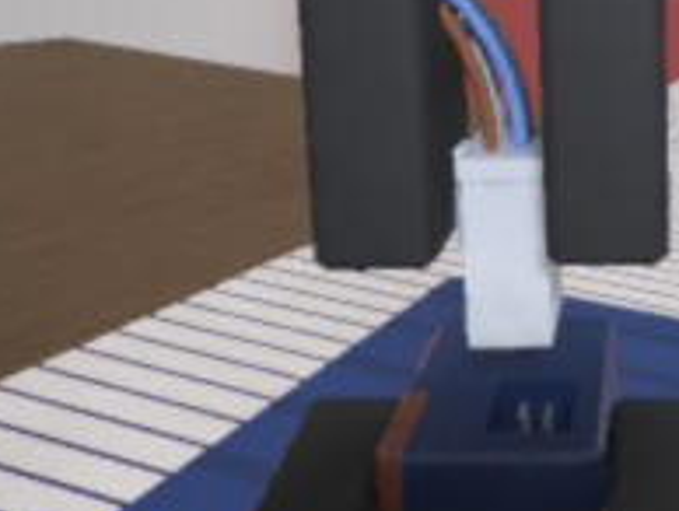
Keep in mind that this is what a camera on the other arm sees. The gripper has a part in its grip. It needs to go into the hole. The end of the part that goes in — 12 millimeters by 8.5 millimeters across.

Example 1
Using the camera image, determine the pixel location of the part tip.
(517, 324)

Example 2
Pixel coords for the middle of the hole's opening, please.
(533, 404)

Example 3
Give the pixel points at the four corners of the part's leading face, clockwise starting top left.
(487, 303), (562, 302), (551, 348), (468, 349)

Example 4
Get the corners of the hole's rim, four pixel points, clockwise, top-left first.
(501, 378), (578, 378), (570, 432), (483, 432)

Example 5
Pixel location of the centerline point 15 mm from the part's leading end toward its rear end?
(512, 189)

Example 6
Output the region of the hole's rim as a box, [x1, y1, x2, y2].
[483, 378, 578, 432]

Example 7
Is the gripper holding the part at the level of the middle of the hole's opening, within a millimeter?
No

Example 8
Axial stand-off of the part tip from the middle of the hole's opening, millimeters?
10 mm

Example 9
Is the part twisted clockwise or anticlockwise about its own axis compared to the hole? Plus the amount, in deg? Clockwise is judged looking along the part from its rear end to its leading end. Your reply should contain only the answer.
0°

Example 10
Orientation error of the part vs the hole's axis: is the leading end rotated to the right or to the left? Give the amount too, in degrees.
Right, 1°

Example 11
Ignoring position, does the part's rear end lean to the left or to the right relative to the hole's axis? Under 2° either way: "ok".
ok

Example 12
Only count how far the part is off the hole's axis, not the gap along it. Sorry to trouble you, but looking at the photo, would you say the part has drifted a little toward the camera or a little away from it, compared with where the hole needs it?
toward

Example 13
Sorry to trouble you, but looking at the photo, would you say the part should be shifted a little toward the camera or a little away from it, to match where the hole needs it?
away
